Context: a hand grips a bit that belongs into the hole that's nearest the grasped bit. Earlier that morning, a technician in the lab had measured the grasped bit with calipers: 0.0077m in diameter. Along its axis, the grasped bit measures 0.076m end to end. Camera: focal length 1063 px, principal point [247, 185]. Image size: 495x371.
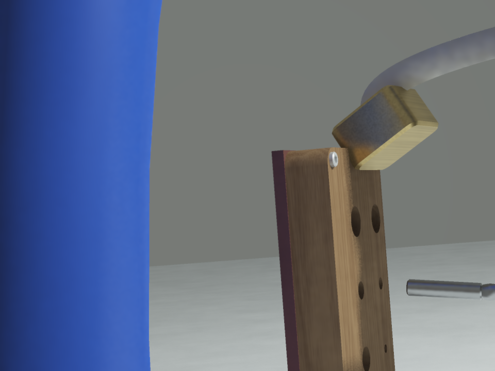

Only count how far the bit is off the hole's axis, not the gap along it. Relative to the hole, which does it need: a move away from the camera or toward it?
toward

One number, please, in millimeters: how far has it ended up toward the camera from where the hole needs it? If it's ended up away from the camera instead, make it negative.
-6 mm

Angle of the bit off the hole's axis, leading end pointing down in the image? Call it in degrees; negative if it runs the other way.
-5

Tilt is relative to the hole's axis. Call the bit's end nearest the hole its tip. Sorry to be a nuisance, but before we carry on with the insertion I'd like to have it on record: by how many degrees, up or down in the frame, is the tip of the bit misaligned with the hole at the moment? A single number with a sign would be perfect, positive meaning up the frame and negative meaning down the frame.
+5°

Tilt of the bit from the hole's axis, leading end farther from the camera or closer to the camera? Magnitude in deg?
closer, 4°

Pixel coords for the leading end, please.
[407, 287]

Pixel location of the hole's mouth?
[361, 290]

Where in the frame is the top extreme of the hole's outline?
[360, 281]

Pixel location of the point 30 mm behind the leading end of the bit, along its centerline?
[473, 291]

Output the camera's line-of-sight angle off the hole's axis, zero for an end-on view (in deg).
72°

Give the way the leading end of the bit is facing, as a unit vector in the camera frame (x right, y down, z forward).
[-0.94, -0.02, 0.34]

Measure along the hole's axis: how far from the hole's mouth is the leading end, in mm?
20 mm

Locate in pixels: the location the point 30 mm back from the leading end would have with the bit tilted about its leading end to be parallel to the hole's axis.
[472, 285]

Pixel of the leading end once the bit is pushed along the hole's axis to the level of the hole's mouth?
[365, 288]
